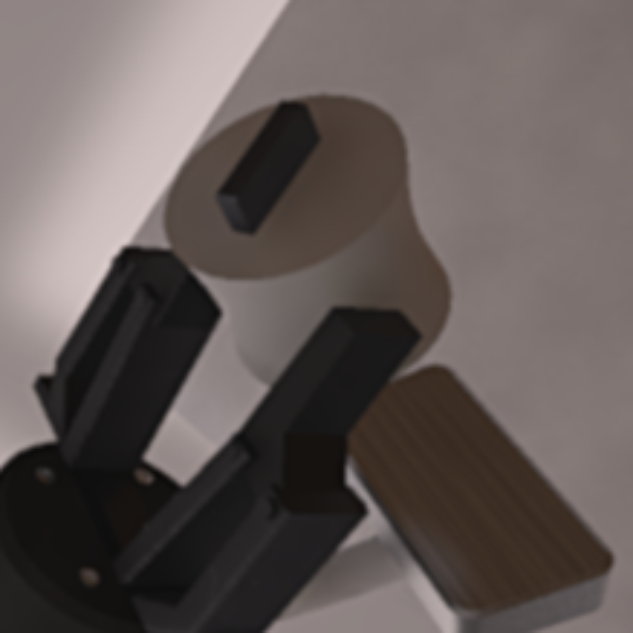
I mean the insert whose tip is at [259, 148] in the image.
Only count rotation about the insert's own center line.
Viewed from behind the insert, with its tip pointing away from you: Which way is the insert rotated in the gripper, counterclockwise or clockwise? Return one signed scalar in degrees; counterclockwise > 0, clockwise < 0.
-32

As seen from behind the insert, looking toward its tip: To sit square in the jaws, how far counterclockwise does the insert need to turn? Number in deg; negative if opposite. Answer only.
32
